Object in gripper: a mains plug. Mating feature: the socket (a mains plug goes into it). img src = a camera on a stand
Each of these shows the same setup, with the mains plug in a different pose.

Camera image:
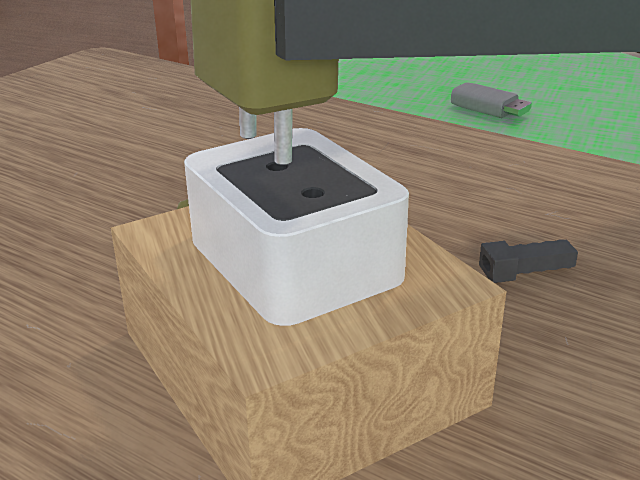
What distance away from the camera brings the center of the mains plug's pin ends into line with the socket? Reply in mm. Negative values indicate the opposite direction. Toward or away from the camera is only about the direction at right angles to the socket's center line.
3
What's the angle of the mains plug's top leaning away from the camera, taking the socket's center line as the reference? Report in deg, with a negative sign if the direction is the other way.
1
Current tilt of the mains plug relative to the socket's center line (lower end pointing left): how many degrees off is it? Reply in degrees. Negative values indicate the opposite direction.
2
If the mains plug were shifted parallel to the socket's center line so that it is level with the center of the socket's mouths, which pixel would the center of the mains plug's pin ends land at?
(267, 185)
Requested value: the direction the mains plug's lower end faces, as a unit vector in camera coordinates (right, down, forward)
[-0.02, 0.87, 0.49]

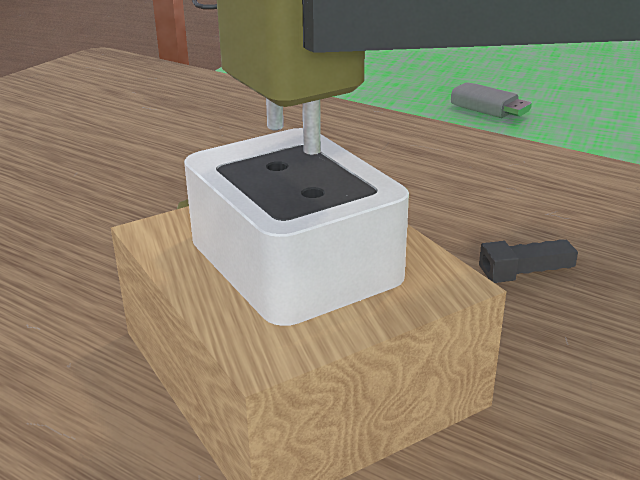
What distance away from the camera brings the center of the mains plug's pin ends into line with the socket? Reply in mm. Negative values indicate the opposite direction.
0
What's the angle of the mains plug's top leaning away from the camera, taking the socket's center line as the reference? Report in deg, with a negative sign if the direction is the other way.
0
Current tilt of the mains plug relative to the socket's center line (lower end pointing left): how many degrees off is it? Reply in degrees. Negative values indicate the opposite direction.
0
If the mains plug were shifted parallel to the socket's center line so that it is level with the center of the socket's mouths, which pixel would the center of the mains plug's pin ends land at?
(294, 178)
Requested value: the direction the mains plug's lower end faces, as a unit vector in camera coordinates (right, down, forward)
[0.01, 0.86, 0.51]

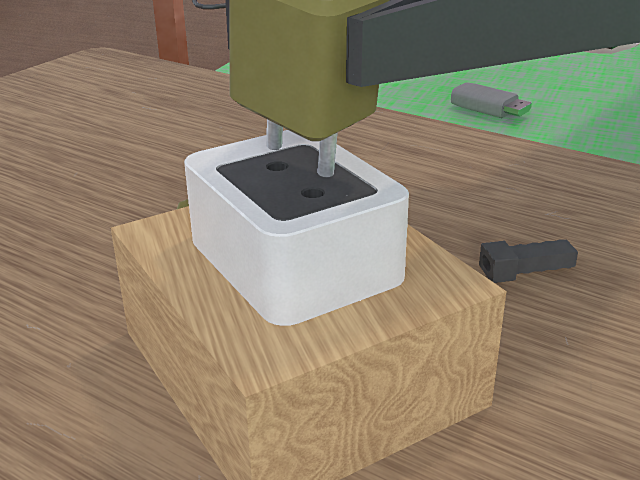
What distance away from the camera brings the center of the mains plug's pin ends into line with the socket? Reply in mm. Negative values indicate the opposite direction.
-6
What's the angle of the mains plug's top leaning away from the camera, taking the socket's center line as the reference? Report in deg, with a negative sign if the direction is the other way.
-7
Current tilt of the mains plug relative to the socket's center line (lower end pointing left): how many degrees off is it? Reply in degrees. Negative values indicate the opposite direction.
4
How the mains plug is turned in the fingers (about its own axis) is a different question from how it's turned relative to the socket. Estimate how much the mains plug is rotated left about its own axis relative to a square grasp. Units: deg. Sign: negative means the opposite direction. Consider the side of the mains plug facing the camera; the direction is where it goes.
0
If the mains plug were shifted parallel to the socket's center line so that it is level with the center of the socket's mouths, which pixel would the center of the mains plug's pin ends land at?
(299, 169)
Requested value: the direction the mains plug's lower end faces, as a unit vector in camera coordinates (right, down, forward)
[-0.07, 0.80, 0.60]

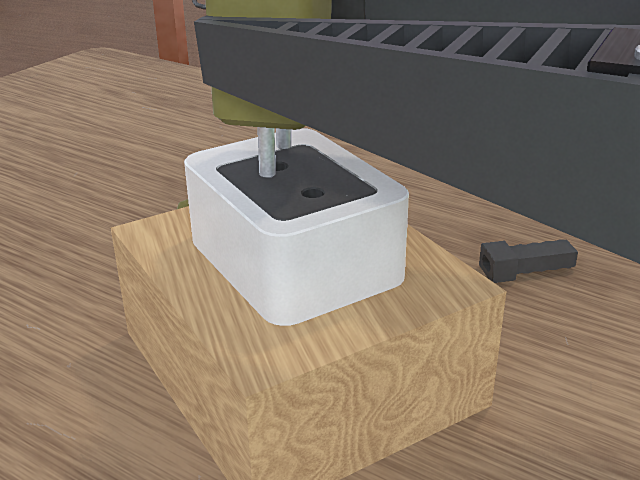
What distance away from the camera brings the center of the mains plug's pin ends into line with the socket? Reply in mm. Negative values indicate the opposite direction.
-9
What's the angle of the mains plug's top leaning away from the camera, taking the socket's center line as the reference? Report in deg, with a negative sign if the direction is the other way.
0
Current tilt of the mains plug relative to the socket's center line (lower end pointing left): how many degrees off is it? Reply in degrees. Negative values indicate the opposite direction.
1
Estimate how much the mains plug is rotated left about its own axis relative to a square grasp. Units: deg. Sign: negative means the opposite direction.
-18
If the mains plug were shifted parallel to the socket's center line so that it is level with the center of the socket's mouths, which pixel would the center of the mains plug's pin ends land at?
(276, 164)
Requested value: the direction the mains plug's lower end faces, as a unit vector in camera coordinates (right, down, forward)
[0.00, 0.87, 0.50]

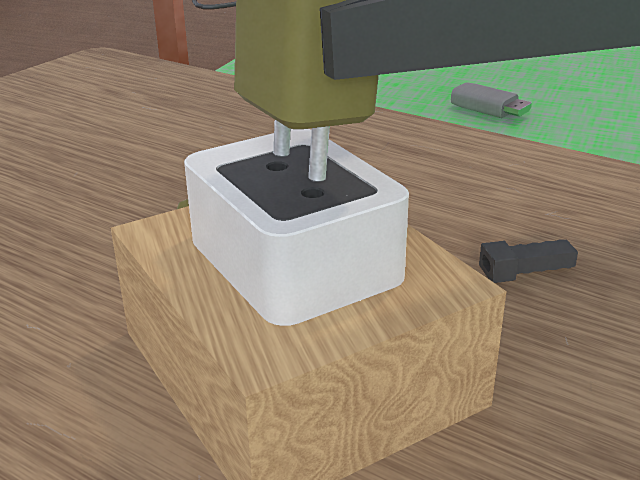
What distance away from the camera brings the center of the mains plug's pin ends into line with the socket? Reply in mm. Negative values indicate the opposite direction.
3
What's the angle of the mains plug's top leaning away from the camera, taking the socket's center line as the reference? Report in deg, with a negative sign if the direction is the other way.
4
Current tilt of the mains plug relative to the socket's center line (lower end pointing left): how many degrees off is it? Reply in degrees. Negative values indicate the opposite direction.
5
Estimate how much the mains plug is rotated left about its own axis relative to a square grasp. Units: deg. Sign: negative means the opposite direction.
0
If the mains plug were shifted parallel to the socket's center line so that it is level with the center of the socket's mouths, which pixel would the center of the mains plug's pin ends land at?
(298, 183)
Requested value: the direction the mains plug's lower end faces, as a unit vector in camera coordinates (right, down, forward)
[-0.07, 0.90, 0.44]
